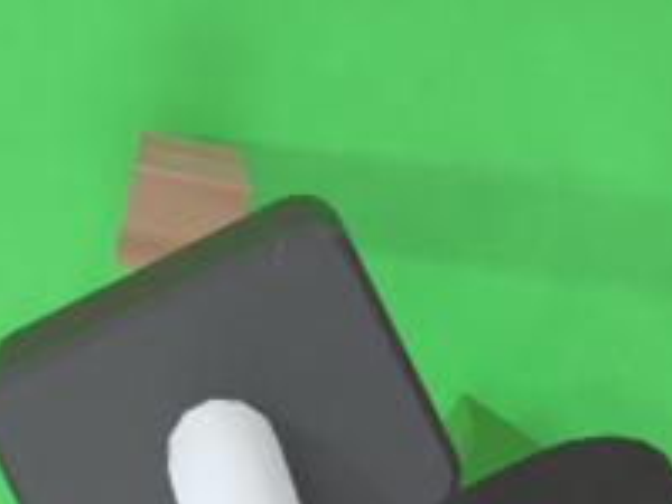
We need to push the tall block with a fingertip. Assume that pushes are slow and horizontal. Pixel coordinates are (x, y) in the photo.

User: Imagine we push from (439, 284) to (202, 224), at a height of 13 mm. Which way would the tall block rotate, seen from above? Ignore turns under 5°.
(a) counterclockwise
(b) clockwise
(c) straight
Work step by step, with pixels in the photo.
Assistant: In the photo, it goes mostly left.
The center of mass is at (181, 201). Projected to the push's height, it's at (181, 186).
The push's line passes below the center of mass.
Pushing left, below the center of mass, turns it clockwise.
Answer: b
